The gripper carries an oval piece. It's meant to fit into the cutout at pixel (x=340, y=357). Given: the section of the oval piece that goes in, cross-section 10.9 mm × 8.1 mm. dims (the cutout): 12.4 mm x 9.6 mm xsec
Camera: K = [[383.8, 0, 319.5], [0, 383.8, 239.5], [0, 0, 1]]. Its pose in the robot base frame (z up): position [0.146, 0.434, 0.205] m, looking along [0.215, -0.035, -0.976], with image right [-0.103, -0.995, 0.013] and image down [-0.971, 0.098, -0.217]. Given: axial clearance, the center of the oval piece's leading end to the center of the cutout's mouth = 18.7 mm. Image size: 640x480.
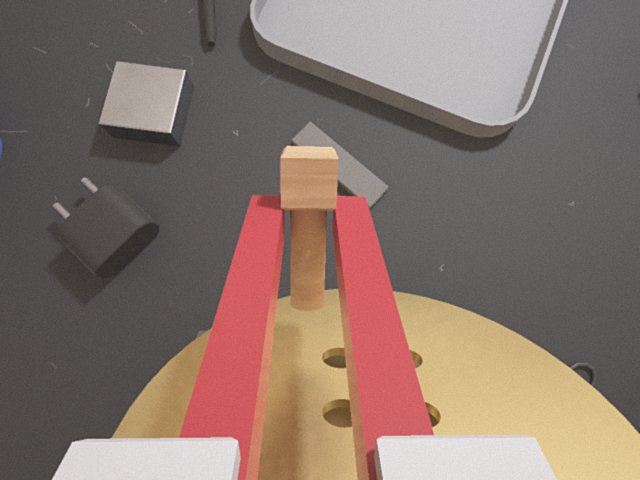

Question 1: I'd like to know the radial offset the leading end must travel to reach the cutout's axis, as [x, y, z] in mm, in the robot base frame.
[-4.2, -10.9, 3.5]
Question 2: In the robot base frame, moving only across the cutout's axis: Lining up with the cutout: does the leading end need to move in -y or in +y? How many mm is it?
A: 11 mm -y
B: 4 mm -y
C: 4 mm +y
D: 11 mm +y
A
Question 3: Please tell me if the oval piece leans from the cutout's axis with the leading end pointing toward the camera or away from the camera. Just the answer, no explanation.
Toward
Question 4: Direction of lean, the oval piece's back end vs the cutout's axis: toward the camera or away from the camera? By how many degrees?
6 deg away
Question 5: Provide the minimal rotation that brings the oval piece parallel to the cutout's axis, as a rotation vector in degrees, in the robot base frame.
[-1, -6, 0]
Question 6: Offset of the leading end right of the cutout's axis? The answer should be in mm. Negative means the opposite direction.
-12
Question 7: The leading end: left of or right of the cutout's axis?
Left
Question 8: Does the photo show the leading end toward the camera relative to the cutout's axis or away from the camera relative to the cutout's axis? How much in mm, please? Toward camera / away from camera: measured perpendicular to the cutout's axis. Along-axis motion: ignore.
4 mm away
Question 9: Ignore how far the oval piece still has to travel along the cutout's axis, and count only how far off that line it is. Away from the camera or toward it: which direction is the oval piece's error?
Away from the camera.
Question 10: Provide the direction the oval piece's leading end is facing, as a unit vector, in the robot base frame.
[-0.82, 0.10, -0.56]
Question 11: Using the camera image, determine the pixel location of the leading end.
[307, 304]
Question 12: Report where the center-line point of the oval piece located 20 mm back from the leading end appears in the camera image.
[308, 247]
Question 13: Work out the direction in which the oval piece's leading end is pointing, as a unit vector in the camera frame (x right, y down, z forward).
[-0.02, 0.93, 0.37]
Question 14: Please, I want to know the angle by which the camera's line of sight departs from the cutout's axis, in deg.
46
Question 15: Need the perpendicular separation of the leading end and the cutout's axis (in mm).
12
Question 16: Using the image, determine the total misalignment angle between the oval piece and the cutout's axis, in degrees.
6
